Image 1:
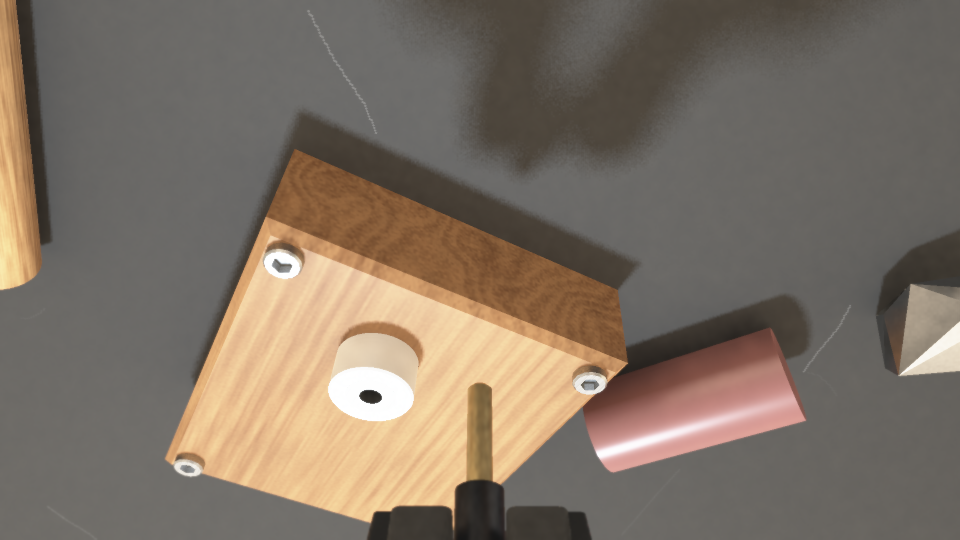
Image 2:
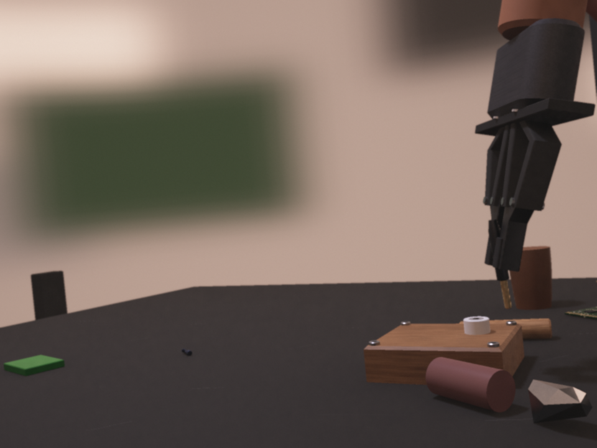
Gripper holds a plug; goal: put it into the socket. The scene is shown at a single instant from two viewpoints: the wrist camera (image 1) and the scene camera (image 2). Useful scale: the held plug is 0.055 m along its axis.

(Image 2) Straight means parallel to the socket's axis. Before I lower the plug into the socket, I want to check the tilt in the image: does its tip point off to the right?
Yes

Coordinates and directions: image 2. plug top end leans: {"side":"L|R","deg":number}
{"side":"L","deg":5}

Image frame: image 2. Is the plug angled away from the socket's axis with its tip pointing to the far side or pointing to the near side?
Far side

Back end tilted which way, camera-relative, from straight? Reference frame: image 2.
Toward the camera.

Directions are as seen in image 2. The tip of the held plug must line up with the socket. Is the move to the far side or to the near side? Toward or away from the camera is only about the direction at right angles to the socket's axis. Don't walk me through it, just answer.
Far side

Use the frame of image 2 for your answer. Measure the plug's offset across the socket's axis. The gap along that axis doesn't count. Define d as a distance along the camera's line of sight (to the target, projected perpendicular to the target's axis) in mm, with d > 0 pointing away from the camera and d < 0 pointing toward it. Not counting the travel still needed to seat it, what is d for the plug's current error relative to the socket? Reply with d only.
-15.9

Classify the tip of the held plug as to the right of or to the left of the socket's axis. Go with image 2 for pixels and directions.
Right

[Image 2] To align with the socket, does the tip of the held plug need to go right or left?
Left

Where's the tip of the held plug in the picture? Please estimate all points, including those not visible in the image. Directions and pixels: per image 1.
(479, 387)

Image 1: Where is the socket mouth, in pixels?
(370, 396)

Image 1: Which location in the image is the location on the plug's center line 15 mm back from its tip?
(479, 471)

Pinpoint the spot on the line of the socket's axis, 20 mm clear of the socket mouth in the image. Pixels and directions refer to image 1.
(352, 492)

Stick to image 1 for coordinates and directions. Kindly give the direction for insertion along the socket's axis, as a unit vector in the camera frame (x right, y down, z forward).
[0.04, -0.67, 0.74]

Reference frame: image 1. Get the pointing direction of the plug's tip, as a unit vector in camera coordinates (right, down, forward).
[0.00, -0.74, 0.67]

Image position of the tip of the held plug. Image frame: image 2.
(508, 308)

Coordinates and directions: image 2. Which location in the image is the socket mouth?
(476, 318)

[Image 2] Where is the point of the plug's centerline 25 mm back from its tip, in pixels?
(501, 268)

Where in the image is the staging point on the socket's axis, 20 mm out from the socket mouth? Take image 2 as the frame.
(473, 287)

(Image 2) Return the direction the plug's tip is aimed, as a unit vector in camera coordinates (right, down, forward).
[0.19, 0.98, 0.05]

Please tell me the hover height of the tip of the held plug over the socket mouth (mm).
8.5

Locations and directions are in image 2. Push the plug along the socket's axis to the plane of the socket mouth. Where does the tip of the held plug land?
(509, 322)

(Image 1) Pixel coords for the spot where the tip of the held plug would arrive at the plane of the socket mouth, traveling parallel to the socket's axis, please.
(482, 348)

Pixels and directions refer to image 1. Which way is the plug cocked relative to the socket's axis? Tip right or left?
Left
